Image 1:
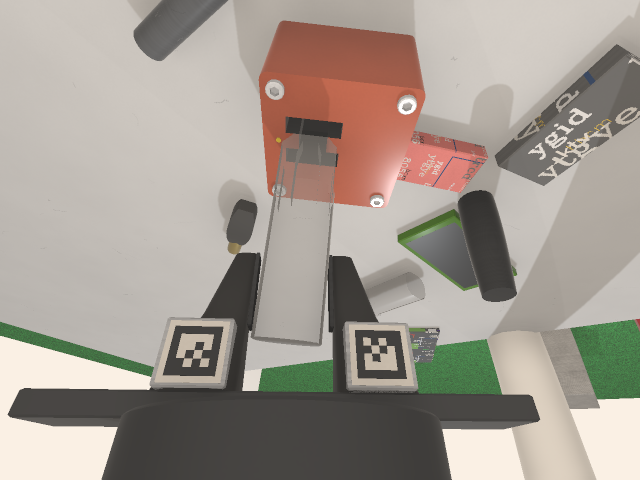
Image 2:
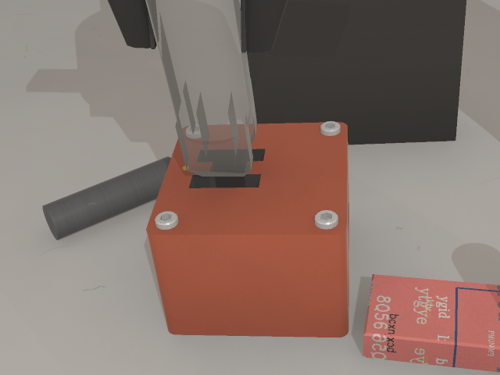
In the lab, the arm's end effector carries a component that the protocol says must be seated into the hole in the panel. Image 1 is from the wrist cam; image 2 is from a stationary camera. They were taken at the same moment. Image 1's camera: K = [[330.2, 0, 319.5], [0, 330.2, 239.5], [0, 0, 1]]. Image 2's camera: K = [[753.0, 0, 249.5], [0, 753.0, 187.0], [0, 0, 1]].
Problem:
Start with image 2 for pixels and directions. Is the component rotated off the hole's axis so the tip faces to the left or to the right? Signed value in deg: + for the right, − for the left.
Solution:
+2.4
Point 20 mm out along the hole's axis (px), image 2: (220, 111)
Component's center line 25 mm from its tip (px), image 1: (303, 203)
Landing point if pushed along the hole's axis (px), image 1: (311, 142)
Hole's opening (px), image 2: (228, 167)
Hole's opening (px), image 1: (312, 143)
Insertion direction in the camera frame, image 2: [0.09, 0.81, 0.57]
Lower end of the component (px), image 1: (310, 146)
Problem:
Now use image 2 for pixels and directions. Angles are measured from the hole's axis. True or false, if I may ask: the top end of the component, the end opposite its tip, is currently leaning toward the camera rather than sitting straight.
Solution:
True
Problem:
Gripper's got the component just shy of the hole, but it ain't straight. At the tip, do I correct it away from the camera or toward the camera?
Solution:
Toward
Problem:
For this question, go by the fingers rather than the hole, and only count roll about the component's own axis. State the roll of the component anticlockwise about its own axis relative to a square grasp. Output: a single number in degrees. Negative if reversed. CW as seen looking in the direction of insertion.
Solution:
+0.6
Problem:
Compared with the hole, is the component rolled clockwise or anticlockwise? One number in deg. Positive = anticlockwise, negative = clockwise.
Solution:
-0.4
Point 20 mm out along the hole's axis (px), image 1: (307, 179)
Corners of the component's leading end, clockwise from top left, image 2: (208, 146), (247, 146), (243, 176), (202, 176)
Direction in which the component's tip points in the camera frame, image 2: [0.11, 0.64, 0.76]
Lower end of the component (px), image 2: (225, 161)
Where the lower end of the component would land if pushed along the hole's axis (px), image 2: (226, 167)
